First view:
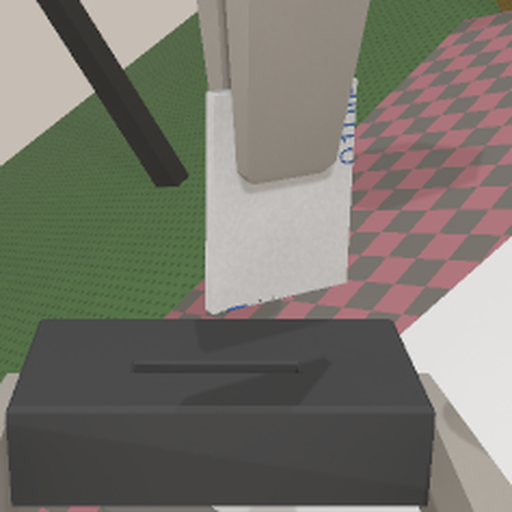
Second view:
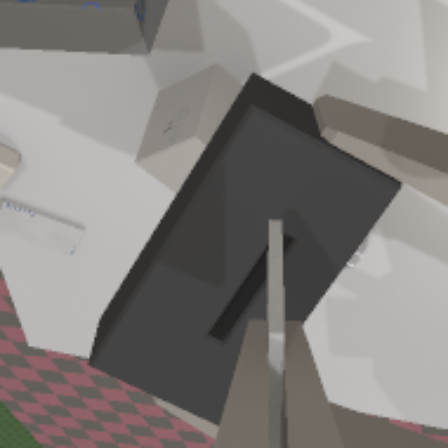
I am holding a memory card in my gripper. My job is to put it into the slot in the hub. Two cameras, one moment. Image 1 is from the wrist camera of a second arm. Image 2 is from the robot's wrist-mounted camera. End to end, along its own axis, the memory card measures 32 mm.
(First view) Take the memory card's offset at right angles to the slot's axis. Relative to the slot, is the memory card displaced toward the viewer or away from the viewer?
Away from the viewer

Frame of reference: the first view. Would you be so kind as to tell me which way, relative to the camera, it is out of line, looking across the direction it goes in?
Away from the camera

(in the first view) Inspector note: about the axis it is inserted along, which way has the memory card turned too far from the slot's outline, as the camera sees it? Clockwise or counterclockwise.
counterclockwise

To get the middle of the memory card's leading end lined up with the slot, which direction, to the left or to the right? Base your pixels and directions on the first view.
Left
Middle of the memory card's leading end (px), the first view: [278, 296]
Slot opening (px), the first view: [216, 366]
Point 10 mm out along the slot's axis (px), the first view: [216, 306]
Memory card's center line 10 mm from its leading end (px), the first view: [280, 233]
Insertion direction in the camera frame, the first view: [0.00, 0.95, 0.30]
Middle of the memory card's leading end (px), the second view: [273, 283]
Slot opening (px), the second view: [249, 289]
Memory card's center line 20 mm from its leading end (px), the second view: [274, 356]
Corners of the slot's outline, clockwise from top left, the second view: [277, 232], [293, 240], [222, 343], [207, 336]
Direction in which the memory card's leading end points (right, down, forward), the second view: [0.01, -0.40, 0.91]
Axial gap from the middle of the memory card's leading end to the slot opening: 11.3 mm
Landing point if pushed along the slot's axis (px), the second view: [273, 249]
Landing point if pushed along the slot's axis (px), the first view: [276, 364]

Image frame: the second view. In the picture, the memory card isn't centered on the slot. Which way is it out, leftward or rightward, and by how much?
Rightward, 4.1 mm

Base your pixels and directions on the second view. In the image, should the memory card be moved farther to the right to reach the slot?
No

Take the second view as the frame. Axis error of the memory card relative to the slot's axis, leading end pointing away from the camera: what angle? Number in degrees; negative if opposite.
0

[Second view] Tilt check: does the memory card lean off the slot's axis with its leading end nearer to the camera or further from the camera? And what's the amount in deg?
0°
